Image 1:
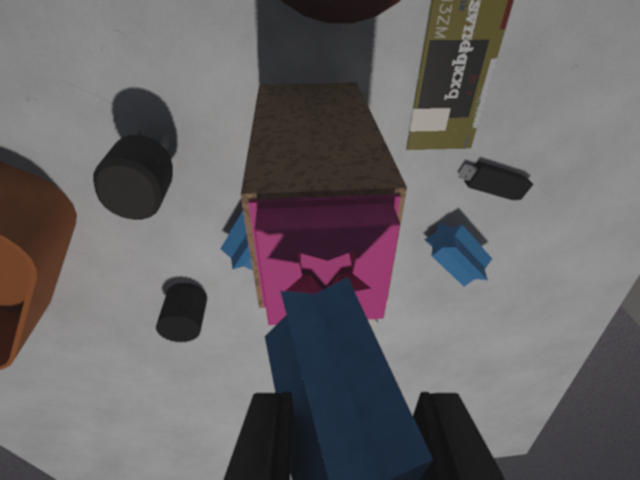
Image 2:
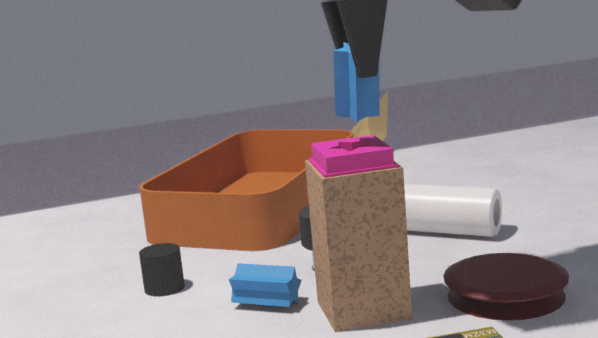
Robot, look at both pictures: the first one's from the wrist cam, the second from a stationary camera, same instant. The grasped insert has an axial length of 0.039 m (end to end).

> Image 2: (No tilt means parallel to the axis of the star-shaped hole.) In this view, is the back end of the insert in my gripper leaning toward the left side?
No

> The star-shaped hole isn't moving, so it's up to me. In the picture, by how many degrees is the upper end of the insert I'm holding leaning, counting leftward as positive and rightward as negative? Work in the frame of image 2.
-2.7°

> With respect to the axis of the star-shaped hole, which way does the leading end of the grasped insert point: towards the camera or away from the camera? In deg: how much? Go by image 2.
Away, 10.9 degrees

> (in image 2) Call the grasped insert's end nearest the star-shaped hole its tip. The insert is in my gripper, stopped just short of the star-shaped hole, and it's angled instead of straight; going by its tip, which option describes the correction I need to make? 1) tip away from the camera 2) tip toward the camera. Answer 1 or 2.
2

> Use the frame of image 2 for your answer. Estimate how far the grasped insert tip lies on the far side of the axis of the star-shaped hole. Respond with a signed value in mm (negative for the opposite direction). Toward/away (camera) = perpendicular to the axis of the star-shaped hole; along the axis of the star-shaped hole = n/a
6

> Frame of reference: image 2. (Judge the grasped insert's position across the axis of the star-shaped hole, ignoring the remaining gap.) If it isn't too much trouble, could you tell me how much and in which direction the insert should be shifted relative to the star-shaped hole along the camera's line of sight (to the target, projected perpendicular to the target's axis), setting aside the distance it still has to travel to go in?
6 mm toward the camera
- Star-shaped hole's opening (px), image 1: x=327, y=280
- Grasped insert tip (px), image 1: x=315, y=314
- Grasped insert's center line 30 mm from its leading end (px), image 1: x=357, y=441
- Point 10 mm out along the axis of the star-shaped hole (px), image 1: x=330, y=307
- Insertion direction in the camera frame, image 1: [-0.07, -0.64, 0.77]
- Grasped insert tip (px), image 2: x=357, y=113
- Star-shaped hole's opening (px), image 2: x=351, y=145
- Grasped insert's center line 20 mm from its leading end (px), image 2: x=357, y=80
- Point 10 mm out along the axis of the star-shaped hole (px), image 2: x=349, y=128
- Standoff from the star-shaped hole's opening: 17 mm
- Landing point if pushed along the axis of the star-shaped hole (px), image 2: x=359, y=142
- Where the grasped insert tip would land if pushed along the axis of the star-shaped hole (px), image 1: x=311, y=264

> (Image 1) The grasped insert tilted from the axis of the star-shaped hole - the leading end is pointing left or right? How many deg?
Left, 11.2 degrees

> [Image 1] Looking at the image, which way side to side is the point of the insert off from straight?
Left

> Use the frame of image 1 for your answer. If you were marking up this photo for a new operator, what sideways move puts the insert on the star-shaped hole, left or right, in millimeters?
Right, 4 mm

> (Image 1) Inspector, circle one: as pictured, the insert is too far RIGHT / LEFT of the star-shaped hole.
Left

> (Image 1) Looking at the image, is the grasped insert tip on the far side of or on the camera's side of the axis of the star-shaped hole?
Camera's side

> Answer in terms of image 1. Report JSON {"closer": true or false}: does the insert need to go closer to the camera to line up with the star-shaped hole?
{"closer": false}
